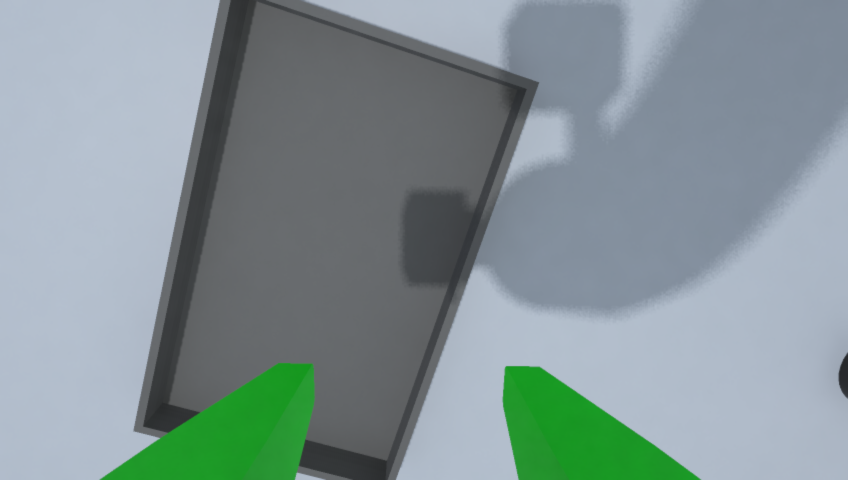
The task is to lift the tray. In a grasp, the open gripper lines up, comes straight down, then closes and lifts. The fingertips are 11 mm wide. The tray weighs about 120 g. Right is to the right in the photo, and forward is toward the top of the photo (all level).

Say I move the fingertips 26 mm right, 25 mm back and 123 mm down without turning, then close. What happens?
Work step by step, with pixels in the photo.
Open fingertips: [416, 294] and [512, 296]
Their height above the table: 7 mm
Way in: clear.
The fingers overlap it by 16 mm from their tips.
Width at the pads: 8 mm
Once gripped, the pads press on it head-on.
Weight: about 120 g
Center of mass: [325, 260], 63 mm horizontally from the middle of where it's gripped
The pads can hold that.
Answer: It's held firmly, and lifts cleanly.
